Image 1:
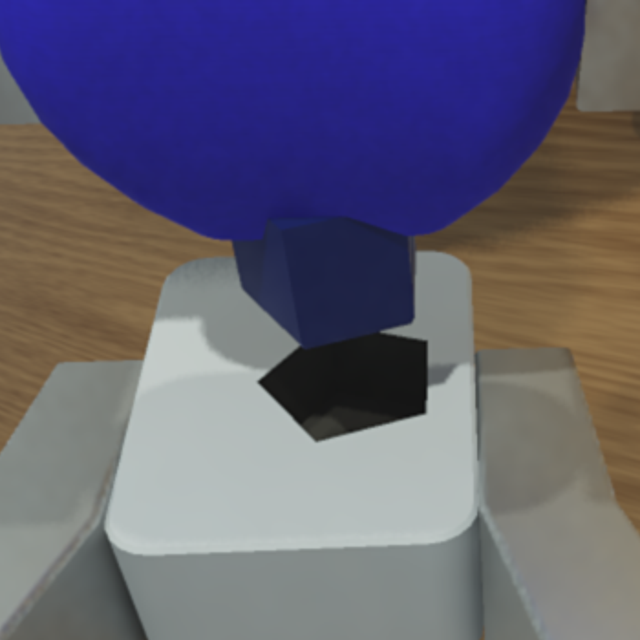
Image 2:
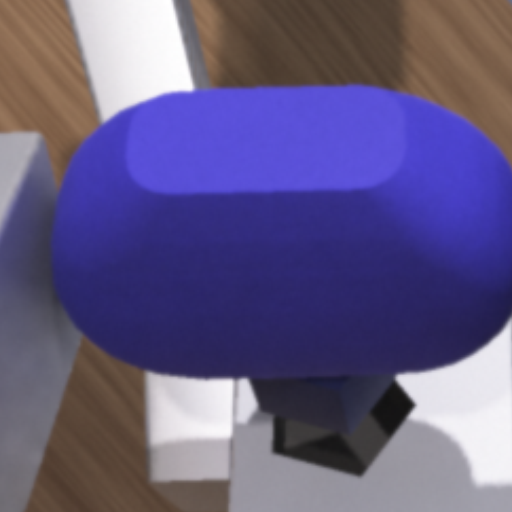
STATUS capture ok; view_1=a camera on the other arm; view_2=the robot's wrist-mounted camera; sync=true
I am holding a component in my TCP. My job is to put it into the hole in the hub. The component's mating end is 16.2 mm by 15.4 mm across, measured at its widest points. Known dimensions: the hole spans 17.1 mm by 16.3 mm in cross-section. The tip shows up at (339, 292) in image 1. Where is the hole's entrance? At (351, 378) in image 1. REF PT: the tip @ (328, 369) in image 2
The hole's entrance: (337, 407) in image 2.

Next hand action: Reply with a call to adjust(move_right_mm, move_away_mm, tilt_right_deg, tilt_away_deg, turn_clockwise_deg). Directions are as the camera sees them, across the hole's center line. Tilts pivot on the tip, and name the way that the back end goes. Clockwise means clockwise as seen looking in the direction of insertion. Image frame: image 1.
adjust(0.0, 0.0, 0, 0, 0)
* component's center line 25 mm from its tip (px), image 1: (300, 22)
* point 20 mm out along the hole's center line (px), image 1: (325, 199)
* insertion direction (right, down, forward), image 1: [-0.01, 0.68, 0.73]
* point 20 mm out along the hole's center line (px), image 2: (317, 329)
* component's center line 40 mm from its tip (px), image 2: (274, 165)
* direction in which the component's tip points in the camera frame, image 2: [-0.02, 0.47, 0.88]
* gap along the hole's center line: 10 mm
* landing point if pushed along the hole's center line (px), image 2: (337, 407)
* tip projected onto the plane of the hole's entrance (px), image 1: (351, 378)
